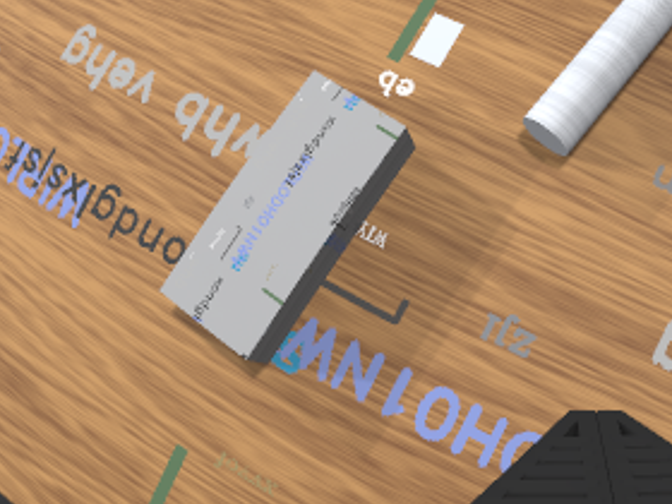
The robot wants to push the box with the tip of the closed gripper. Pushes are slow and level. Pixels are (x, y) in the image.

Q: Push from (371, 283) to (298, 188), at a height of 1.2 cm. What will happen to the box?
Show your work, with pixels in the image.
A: In the image, it goes mostly up.
The center of mass is at (288, 217).
The push's line passes right of the center of mass.
Pushing up, right of the center of mass, turns it counterclockwise.
Answer: It slides, and turns counterclockwise by about 20° (seen from above).
